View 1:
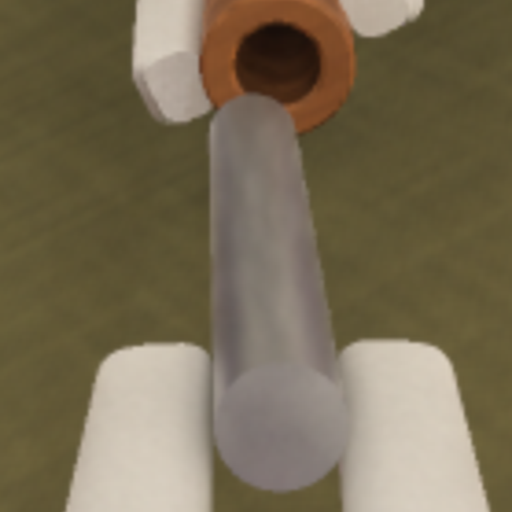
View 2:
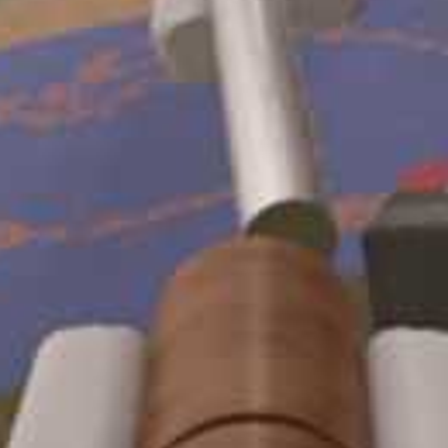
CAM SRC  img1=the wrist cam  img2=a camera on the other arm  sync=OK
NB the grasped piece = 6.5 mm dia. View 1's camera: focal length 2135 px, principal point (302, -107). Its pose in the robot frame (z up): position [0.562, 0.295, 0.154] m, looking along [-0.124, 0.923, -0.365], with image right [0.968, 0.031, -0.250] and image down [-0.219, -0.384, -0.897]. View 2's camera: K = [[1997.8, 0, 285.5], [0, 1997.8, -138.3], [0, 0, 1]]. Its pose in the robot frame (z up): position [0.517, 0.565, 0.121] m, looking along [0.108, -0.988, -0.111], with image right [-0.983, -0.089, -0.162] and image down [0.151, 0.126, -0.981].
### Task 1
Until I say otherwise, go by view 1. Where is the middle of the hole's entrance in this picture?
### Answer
(277, 67)
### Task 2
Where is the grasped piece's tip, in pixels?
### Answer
(252, 137)
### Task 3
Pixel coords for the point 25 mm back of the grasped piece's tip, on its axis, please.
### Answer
(262, 235)
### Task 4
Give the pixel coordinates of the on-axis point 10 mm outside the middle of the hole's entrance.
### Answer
(278, 112)
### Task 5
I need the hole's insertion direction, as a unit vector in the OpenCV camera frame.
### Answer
[-0.02, -0.26, 0.96]
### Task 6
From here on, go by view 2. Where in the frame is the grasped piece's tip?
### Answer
(290, 241)
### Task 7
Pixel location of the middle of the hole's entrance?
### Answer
(257, 330)
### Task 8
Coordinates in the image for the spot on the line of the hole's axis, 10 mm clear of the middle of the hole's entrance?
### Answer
(258, 262)
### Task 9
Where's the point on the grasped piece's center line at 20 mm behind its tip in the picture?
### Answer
(266, 110)
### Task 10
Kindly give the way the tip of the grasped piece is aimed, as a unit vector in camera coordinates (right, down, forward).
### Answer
[0.09, 0.33, -0.94]
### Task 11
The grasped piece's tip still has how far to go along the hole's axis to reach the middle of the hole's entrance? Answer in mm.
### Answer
13 mm
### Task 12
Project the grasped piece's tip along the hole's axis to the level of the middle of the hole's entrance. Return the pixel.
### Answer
(292, 328)
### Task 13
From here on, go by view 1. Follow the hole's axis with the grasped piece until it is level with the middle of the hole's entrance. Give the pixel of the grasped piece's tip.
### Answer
(253, 76)
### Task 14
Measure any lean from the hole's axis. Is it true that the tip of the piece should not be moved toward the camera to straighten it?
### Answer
No
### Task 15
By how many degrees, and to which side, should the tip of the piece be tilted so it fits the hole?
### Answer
2° to the right
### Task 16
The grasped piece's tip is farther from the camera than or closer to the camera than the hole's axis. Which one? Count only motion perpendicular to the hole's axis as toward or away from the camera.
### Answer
farther
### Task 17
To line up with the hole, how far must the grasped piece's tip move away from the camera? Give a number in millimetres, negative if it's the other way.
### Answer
-1
